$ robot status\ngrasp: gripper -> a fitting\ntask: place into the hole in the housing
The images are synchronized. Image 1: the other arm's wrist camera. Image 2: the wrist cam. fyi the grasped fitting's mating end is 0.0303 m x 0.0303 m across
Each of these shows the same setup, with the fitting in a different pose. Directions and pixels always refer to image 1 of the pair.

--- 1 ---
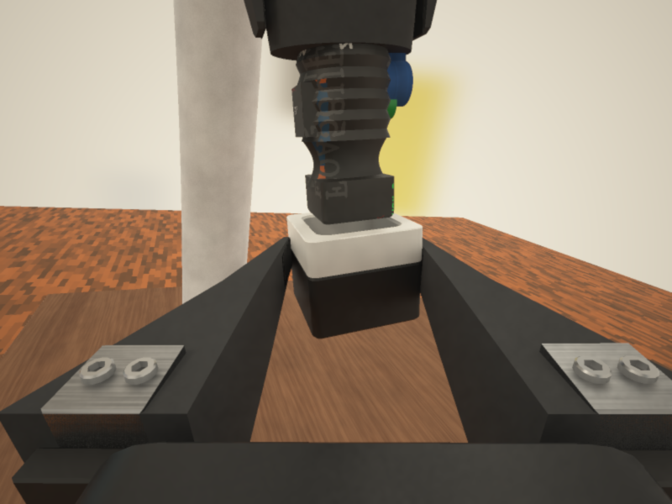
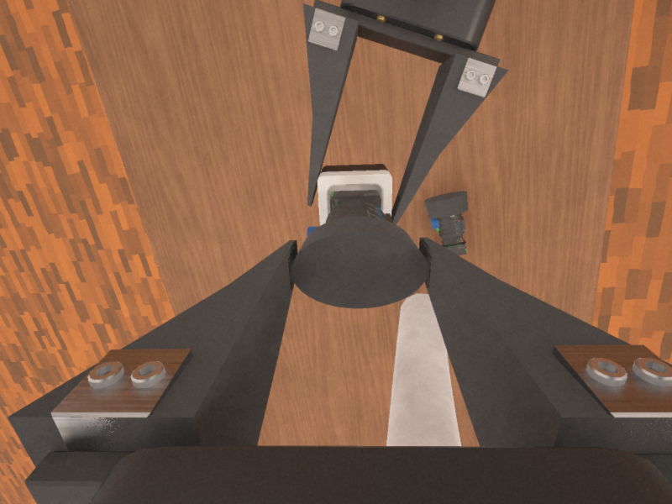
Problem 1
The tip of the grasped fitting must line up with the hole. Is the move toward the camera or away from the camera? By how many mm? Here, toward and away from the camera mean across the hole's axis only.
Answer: 0 mm

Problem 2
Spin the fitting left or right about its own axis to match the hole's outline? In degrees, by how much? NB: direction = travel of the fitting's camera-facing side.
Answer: 0.0°
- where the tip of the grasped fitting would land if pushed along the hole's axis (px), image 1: (348, 220)

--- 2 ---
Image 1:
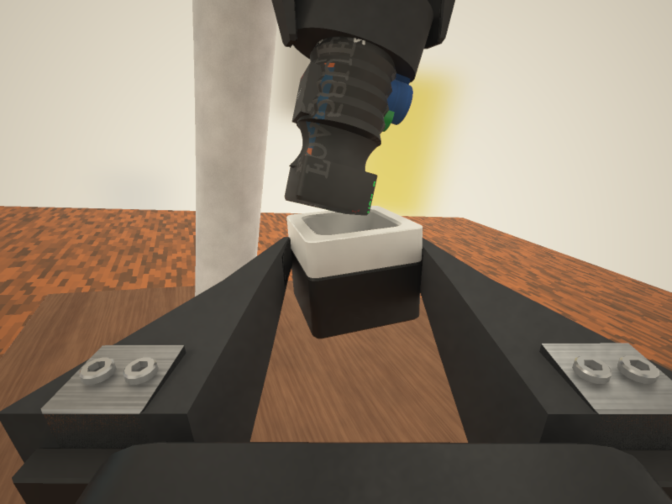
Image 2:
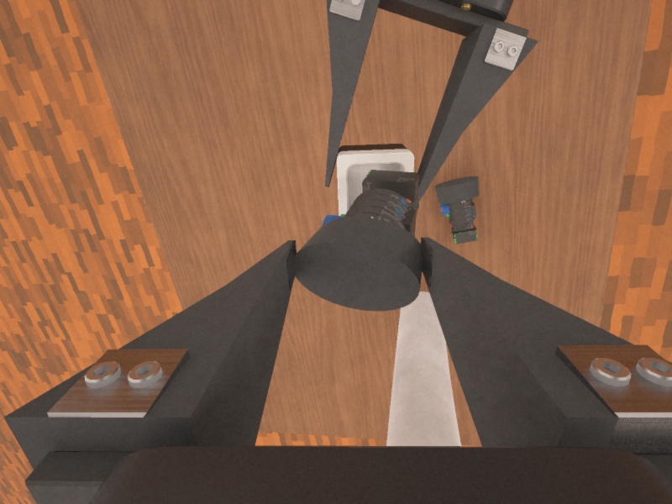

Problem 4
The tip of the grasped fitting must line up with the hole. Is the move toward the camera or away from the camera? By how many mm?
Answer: away, 4 mm

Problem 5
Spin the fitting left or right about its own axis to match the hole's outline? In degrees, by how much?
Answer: right, 0.1°
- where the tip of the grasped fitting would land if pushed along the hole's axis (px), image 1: (324, 223)

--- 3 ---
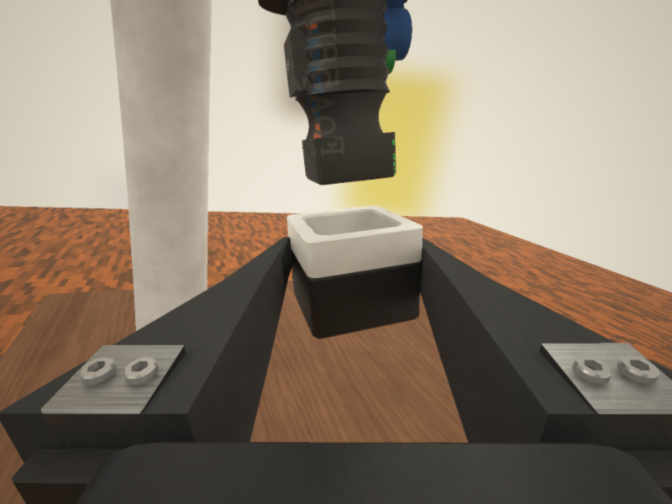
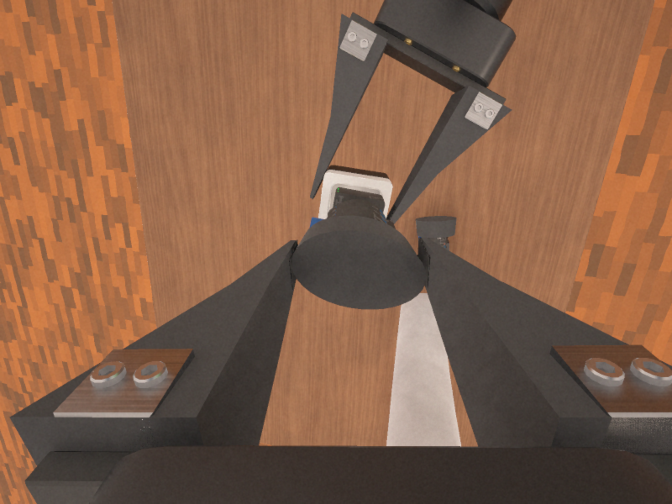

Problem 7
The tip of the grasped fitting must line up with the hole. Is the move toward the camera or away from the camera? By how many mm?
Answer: away, 4 mm

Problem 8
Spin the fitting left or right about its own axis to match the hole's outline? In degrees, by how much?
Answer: right, 2.0°
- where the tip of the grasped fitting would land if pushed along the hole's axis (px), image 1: (349, 222)

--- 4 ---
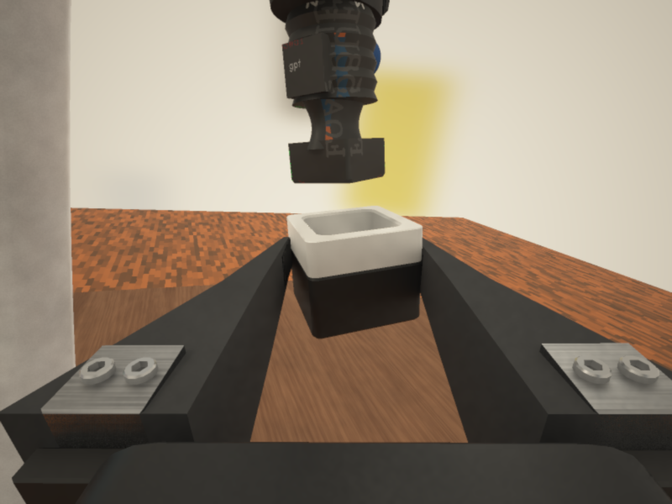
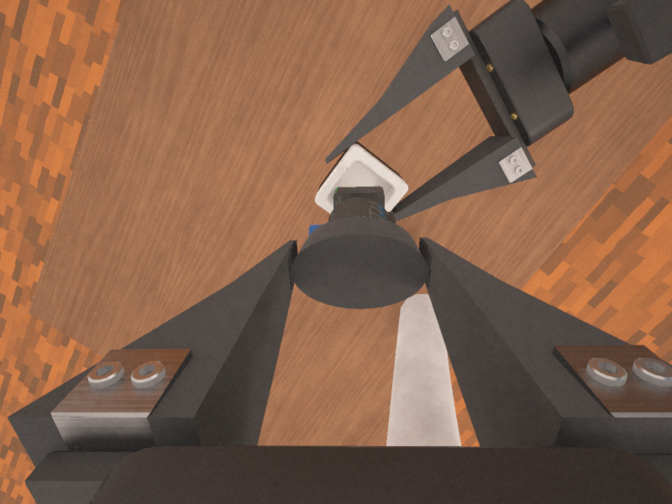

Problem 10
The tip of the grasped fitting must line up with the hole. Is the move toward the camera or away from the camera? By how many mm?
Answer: toward, 4 mm
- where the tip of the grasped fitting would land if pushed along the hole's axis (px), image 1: (340, 218)
